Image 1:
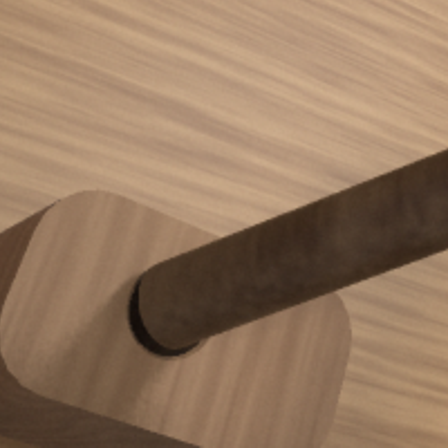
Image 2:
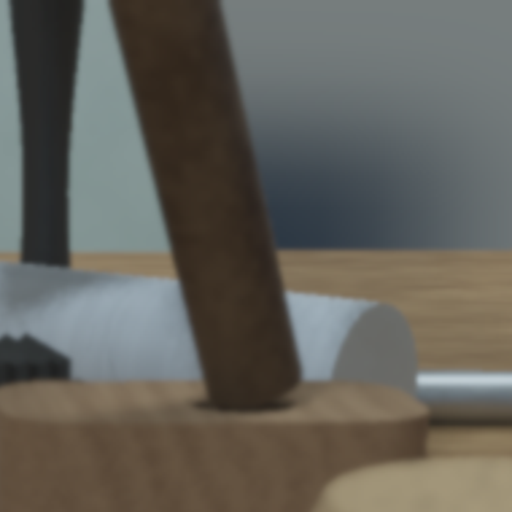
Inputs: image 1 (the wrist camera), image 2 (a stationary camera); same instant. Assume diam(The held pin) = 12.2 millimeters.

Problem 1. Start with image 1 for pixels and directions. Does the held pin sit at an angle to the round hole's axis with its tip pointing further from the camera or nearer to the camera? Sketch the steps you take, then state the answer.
If it were straight, the held pin would be seen about 28° from end-on
It's seen about 50° from end-on
Its rear end leans 50 - 28 = 22° further from the camera, so its tip points nearer to the camera
Answer: Nearer

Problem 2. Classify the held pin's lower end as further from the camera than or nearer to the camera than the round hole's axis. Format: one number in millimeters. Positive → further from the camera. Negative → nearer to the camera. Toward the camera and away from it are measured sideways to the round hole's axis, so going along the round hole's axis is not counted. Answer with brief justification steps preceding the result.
Image 1: tip at (170, 305), round hole at (173, 309)
Image 2: tip at (254, 383), round hole at (241, 402)
Let g be the gap along the axis, d the offset away from image 1's camera, and s the offset downward in image 1
s ≈ -0.8 mm
In image 1 it looks -0.2 mm out along the axis: 0.47 g + 0.88 d = -0.2
In image 2 it looks 2.5 mm out along the axis: 0.98 g - 0.14 d + 0.12 s = 2.5
Solving: g = 2.4 mm, d = -1.5 mm
Answer: -1.5
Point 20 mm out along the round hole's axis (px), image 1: (245, 282)
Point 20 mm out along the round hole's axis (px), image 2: (246, 237)
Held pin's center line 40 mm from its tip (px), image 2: (180, 69)
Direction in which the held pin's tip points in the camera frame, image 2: [0.24, 0.81, 0.53]
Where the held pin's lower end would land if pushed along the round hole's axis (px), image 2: (254, 402)
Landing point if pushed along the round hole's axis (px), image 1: (162, 308)
